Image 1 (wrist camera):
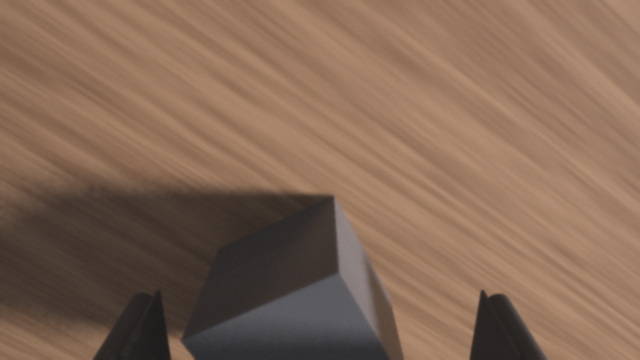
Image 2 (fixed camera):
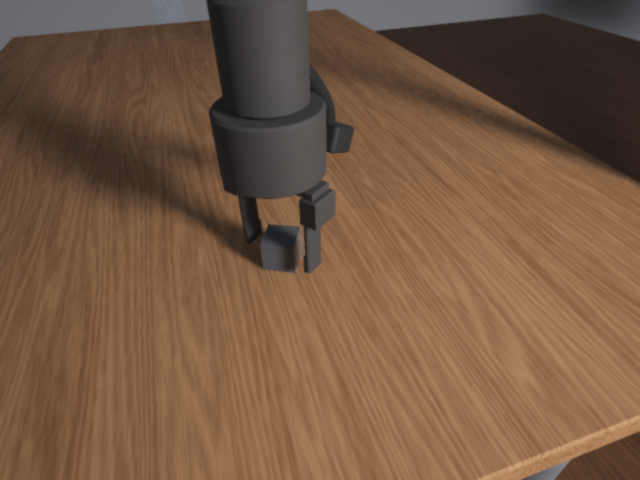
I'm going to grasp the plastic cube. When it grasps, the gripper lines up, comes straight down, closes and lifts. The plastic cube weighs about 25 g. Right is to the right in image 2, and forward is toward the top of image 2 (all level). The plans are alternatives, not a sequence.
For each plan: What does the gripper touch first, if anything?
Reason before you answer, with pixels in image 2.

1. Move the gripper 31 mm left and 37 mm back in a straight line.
Path of the gripper's tip: [282, 252] to [242, 281]
Height above the table: 15 mm to 15 mm
Nothing is in the way.
Answer: Nothing

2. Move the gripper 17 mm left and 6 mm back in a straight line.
Path of the gripper's tip: [282, 252] to [263, 256]
Height above the table: 15 mm to 15 mm
Nothing is in the way.
Answer: Nothing
